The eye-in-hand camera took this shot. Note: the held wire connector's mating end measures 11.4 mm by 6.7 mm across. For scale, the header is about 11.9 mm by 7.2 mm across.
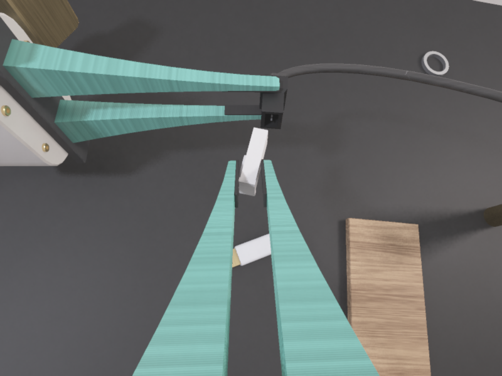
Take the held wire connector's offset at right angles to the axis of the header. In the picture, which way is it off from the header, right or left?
left
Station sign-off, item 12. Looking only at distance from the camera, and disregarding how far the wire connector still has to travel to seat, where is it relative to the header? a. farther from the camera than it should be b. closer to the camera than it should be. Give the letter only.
b
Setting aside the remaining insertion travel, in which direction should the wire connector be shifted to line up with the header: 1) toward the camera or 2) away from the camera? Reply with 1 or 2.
2
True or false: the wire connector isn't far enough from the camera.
True
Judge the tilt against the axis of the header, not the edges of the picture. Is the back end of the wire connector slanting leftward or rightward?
It slants leftward.
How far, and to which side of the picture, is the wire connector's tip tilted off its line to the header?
9° to the right
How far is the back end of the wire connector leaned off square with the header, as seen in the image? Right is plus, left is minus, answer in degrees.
-9°
